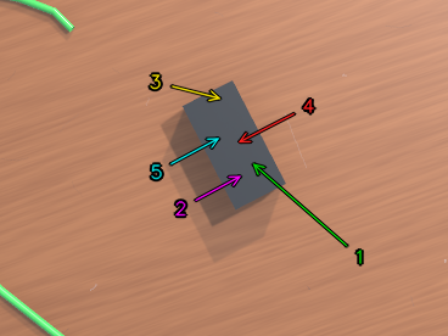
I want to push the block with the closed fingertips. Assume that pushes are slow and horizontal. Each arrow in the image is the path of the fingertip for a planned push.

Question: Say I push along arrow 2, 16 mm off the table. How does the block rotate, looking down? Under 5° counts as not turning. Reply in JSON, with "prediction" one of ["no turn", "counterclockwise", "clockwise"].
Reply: {"prediction": "counterclockwise"}
